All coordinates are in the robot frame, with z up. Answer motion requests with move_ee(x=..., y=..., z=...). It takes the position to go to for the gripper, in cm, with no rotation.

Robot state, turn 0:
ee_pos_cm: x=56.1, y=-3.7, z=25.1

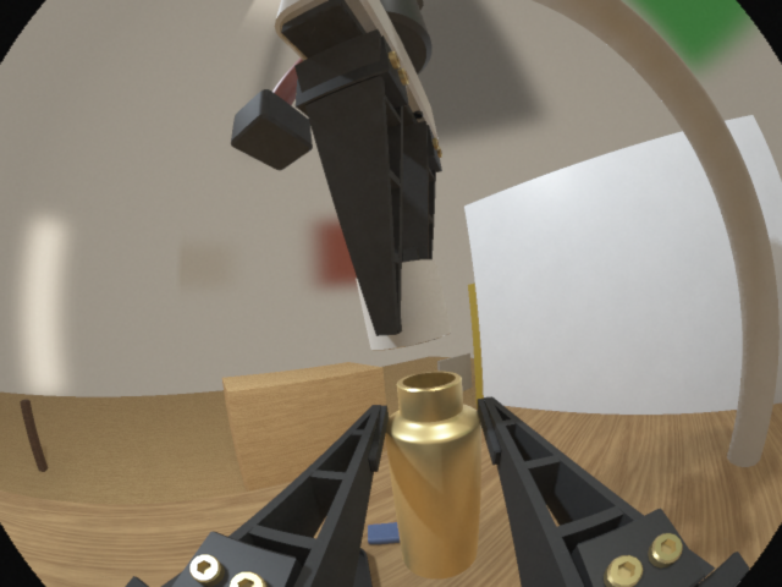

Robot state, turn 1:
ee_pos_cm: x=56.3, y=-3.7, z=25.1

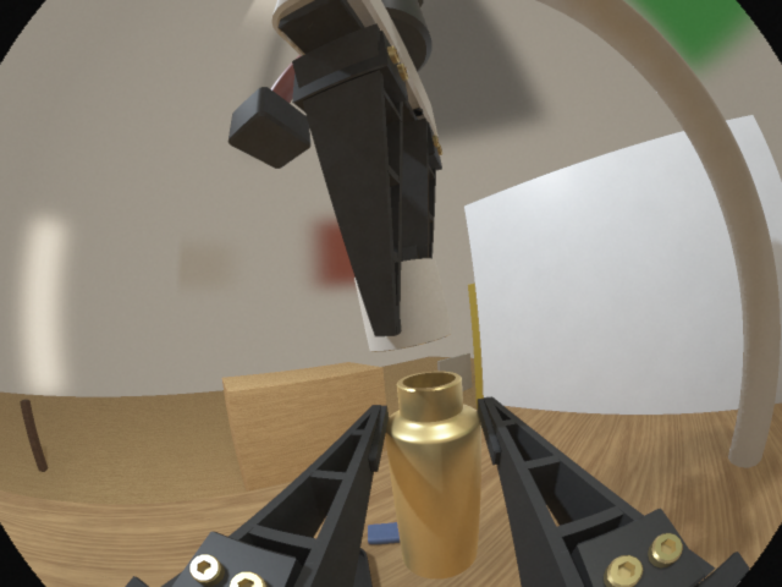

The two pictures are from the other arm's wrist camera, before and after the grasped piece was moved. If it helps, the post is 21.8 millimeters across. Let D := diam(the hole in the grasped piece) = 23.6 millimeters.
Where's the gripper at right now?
x=56.3, y=-3.7, z=25.1
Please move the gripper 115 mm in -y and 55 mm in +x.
move_ee(x=61.8, y=-15.2, z=25.1)
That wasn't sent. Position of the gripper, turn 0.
x=56.1, y=-3.7, z=25.1
